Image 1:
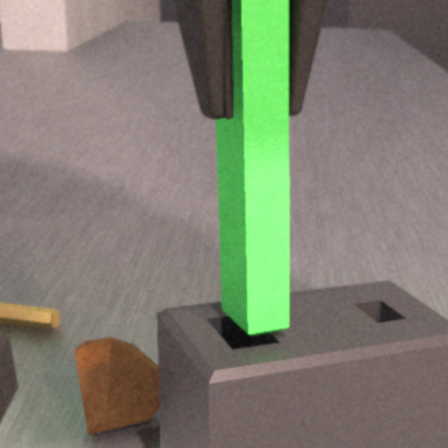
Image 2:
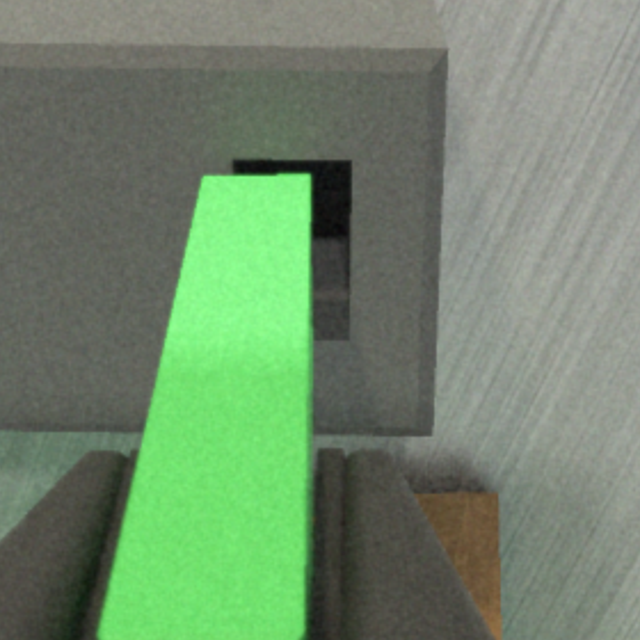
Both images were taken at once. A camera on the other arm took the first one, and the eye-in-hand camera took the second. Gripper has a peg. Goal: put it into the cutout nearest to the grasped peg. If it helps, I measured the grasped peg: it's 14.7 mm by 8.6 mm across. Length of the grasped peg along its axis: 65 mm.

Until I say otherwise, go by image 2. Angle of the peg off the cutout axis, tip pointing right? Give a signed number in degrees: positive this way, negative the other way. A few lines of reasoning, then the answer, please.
Tip at [259, 257]
50 mm back along its center line: [227, 588]
If it were straight, that would be at [204, 563]
The difference has a component of 26.2 px right
At about 18.98 px/mm, that's 26.2 / 18.98 = 1.4 mm
Its back end leans asin(1.4 / 50) = 2° that way, so its tip points left
Answer: -2
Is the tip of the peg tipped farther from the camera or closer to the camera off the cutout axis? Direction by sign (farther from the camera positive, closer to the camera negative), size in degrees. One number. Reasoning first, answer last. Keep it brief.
Tip at [259, 257]
50 mm back along its center line: [227, 588]
If it were straight, that would be at [204, 563]
The difference has a component of 22.1 px farther from the camera
At about 16.33 px/mm, that's 22.1 / 16.33 = 1.4 mm
Its back end leans asin(1.4 / 50) = 2° that way, so its tip points closer to the camera
Answer: -2
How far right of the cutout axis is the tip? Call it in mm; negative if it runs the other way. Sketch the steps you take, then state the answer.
Tip at [259, 257], cutout at [292, 252]
Gap along the axis ≈ 1.6 mm
Pushed straight in, it lands at [260, 251]
Its miss has a component of 30.9 px left
Scale that way ≈ 11.85 px/mm
Offset = 30.9 / 11.85 = 2.6 mm
Answer: -2.6
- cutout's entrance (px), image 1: [242, 330]
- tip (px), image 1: [254, 321]
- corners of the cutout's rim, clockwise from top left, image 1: [206, 318], [251, 312], [280, 342], [232, 349]
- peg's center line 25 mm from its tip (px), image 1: [252, 199]
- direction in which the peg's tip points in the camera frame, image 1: [0.00, 0.94, 0.35]
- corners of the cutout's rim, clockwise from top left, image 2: [231, 158], [352, 160], [349, 340], [235, 339]
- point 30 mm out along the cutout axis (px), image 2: [274, 396]
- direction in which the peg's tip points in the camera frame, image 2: [-0.02, -0.43, 0.90]
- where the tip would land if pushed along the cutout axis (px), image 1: [254, 328]
